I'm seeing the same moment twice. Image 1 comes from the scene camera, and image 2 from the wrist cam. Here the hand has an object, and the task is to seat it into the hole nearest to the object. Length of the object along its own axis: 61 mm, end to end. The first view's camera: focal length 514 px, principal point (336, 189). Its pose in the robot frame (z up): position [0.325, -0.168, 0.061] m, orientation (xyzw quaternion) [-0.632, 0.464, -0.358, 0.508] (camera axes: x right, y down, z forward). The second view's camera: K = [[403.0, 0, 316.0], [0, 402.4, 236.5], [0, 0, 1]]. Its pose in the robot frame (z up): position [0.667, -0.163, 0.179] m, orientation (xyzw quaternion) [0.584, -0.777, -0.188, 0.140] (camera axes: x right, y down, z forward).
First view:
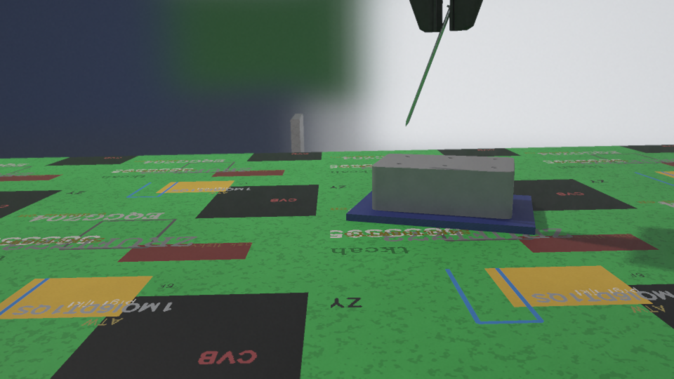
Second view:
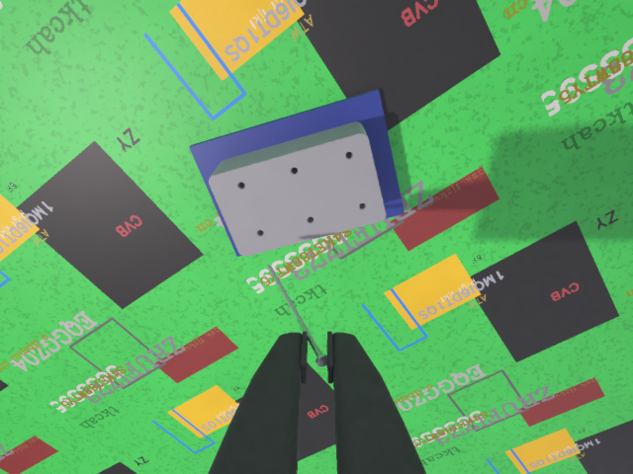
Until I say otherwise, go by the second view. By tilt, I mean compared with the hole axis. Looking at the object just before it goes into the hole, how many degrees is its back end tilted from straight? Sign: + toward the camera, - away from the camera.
+6°

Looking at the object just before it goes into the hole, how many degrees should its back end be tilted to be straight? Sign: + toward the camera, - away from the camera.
-6°
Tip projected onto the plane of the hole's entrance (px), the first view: (405, 165)
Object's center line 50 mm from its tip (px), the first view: (442, 30)
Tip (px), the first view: (405, 126)
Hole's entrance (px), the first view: (399, 163)
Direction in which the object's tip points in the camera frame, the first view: [-0.29, 0.86, 0.41]
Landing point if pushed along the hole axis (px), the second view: (272, 241)
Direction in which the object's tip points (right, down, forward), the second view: [-0.37, -0.42, 0.83]
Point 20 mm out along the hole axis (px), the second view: (254, 254)
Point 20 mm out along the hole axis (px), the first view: (400, 126)
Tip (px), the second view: (268, 264)
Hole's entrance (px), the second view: (260, 233)

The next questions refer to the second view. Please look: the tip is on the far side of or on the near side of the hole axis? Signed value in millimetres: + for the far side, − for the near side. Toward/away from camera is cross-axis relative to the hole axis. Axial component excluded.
3

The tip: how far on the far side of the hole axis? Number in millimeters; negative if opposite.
3

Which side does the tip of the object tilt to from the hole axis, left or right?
Left
